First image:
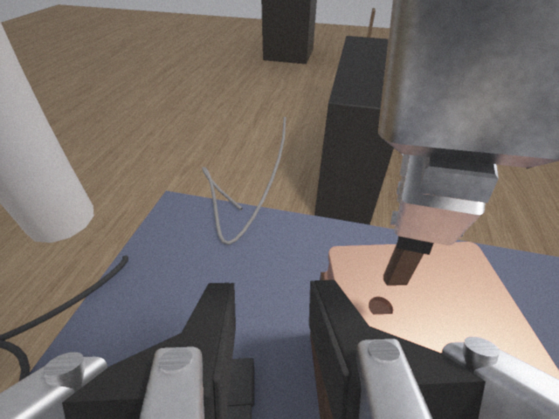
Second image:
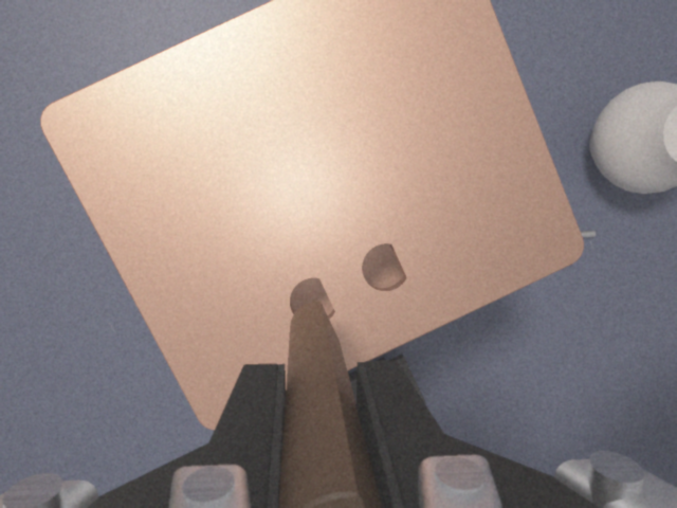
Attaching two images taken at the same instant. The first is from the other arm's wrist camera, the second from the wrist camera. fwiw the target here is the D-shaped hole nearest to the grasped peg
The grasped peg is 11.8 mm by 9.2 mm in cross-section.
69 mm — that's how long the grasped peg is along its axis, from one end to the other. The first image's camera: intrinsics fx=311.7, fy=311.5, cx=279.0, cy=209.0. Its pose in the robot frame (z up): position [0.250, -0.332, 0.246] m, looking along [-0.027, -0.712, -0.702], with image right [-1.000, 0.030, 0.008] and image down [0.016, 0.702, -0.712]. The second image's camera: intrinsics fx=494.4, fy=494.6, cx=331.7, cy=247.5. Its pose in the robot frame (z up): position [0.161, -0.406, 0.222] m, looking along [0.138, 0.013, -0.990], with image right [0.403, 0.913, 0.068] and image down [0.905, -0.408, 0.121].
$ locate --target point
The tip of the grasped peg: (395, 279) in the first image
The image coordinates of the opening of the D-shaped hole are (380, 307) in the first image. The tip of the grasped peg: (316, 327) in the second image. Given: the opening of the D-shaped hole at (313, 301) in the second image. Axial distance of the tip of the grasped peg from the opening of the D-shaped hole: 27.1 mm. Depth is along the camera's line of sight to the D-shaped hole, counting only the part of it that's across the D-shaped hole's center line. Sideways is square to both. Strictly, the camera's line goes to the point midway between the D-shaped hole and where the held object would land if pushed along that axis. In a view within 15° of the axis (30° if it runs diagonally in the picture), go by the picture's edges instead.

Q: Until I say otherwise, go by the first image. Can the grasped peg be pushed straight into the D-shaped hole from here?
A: Yes. It's lined up and straight, so push it straight in.
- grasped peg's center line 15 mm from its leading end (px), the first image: (403, 261)
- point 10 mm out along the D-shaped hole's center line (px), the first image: (385, 298)
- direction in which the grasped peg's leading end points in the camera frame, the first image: [-0.01, 0.71, 0.70]
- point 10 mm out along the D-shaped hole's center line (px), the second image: (315, 310)
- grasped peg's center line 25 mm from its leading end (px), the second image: (321, 367)
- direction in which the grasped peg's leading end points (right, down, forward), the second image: [-0.07, -0.12, 0.99]
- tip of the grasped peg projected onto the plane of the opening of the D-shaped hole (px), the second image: (312, 299)
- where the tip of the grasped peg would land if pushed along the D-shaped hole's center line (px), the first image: (381, 307)
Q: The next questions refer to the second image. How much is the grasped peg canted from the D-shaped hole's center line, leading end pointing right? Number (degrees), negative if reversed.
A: 0
